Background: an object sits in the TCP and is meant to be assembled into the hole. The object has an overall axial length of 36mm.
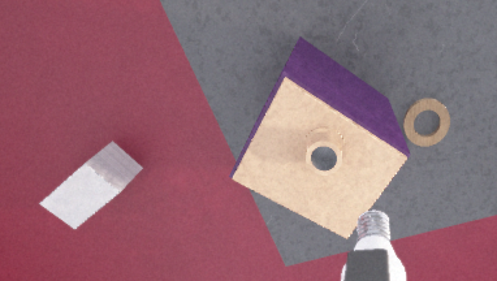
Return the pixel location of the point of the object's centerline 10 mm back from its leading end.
(373, 242)
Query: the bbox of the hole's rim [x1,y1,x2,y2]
[310, 146, 337, 170]
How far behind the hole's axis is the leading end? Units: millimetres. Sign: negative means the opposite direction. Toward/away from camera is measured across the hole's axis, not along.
-1
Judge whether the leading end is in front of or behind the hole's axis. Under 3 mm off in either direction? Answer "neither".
neither
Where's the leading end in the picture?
(373, 220)
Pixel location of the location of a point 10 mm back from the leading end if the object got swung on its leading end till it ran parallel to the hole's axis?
(375, 234)
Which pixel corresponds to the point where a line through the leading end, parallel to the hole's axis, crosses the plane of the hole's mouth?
(363, 156)
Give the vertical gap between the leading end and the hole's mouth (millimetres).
61 mm
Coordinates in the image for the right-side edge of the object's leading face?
(389, 220)
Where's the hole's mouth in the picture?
(324, 158)
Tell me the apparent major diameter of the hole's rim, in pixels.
26 px
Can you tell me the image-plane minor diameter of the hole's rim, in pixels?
25 px
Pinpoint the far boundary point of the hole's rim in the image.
(325, 170)
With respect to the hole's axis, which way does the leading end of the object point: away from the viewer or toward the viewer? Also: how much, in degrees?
toward, 20 deg
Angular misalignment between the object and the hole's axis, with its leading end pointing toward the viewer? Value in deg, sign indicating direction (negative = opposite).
20
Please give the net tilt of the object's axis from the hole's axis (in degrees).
20 deg
